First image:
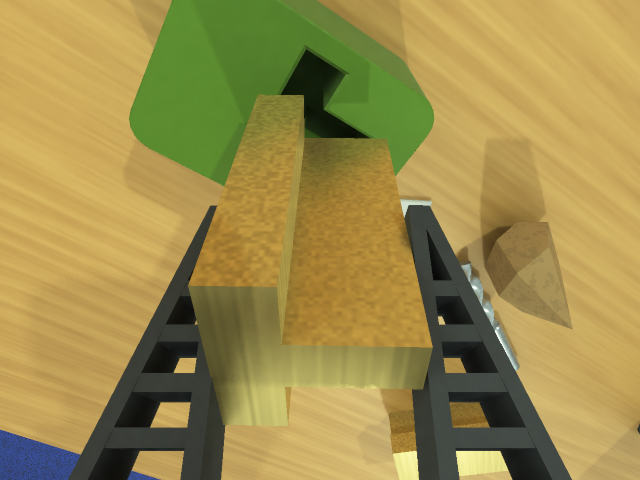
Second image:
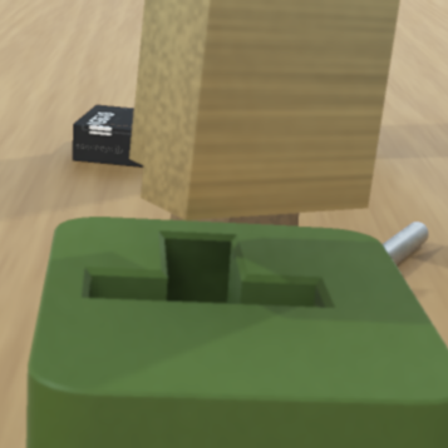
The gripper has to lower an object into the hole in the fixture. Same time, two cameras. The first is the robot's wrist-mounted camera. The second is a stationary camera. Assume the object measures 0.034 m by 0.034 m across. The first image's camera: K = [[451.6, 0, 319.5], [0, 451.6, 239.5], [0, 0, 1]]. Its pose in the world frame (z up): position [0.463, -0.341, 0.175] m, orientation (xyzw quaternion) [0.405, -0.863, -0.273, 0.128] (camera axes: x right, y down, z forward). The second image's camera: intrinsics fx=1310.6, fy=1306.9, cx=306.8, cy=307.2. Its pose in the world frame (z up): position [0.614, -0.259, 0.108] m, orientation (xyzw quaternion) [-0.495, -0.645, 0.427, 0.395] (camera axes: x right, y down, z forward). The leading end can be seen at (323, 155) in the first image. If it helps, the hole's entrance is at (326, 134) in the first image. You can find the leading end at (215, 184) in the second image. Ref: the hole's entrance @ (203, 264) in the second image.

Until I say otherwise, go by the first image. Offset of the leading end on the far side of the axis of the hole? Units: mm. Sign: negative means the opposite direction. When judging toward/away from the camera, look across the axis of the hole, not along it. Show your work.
The first image: leading end at (323, 155), hole at (326, 134)
The second image: leading end at (215, 184), hole at (203, 264)
Let g be the gap along the axis, d the offset away from the first image's camera, and s the offset to the right in the first image
s ≈ -0.9 mm
In the first image it looks 5.6 mm out along the axis: 0.37 g + 0.93 d + 0.01 s = 5.6
In the second image it looks 12.6 mm out along the axis: 0.95 g + 0.18 d + 0.24 s = 12.6
Solving: g = 13.4 mm, d = 0.7 mm
Answer: 0.7
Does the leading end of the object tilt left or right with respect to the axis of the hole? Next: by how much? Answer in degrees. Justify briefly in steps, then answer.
Leading end at (323, 155)
50 mm back along its center line: (320, 277)
If it were straight, that would be at (325, 267)
The difference has a component of 5.8 px left
At about 5.29 px/mm, that's 5.8 / 5.29 = 1.1 mm
Its tail end leans asin(1.1 / 50) = 1° that way, so its leading end points right
Answer: right, 1°
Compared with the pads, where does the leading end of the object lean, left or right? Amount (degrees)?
right, 1°
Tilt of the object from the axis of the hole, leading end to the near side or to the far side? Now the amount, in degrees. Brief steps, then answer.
Leading end at (323, 155)
50 mm back along its center line: (320, 277)
If it were straight, that would be at (325, 267)
The difference has a component of 9.2 px to the far side
At about 4.11 px/mm, that's 9.2 / 4.11 = 2.2 mm
Its tail end leans asin(2.2 / 50) = 3° that way, so its leading end points to the near side
Answer: near side, 3°
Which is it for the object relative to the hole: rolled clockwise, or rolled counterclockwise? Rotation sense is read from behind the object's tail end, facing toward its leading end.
counterclockwise
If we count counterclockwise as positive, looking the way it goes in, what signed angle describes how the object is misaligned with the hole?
32°
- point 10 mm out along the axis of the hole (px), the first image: (327, 148)
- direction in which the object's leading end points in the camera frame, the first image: [0.02, -0.61, 0.79]
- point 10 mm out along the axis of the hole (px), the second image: (207, 204)
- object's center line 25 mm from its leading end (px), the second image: (234, 22)
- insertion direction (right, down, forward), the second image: [-0.09, 0.94, 0.32]
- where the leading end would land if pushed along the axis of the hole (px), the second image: (210, 265)
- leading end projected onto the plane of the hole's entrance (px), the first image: (323, 136)
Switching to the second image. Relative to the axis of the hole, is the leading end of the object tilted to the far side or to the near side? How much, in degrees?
near side, 1°
